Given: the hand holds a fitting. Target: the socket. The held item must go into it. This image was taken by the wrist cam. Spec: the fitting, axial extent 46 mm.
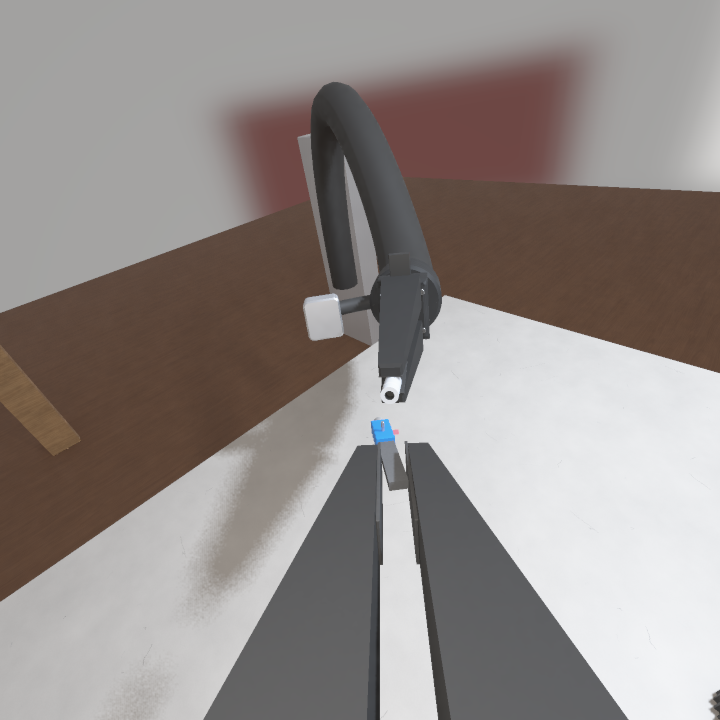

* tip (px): [378, 421]
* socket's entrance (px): [389, 395]
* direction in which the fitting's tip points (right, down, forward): [-0.09, -0.28, 0.96]
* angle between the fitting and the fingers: 8 degrees
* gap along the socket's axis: 3.29 cm
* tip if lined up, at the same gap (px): [382, 423]
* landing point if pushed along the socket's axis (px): [386, 393]

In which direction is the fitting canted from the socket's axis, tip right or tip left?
left
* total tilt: 15 degrees
